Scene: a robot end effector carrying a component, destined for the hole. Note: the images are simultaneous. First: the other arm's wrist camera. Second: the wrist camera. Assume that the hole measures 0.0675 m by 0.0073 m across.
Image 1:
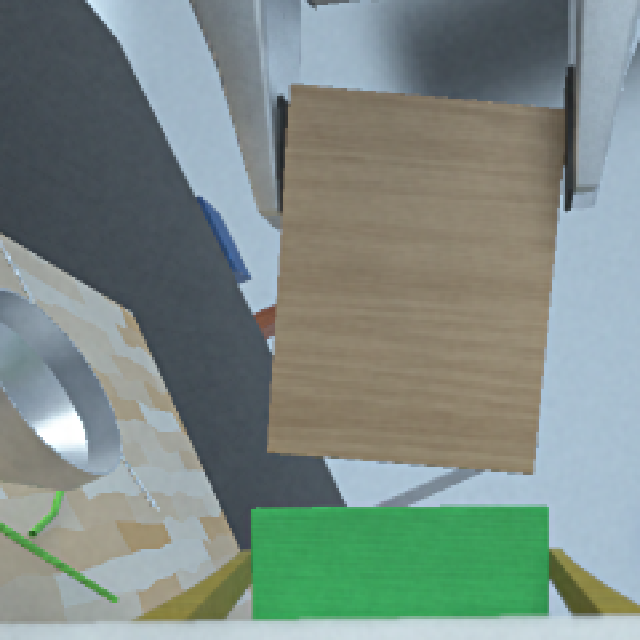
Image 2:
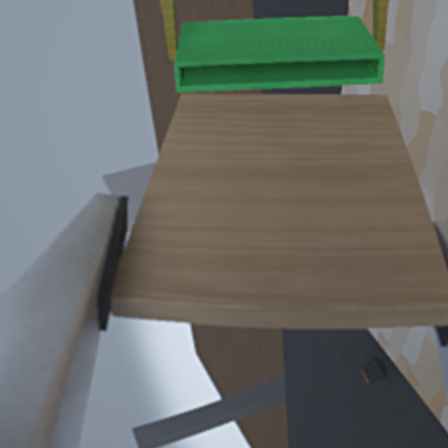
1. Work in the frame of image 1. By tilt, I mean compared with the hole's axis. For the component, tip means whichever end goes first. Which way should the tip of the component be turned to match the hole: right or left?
Right

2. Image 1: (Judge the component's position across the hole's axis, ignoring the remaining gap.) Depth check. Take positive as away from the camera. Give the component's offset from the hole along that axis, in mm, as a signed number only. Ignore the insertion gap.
+5.2

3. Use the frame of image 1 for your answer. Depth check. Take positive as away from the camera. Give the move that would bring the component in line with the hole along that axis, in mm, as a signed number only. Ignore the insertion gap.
-5.2

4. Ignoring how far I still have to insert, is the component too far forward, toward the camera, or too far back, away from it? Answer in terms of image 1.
It's too far back.

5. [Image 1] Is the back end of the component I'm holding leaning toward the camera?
Yes.
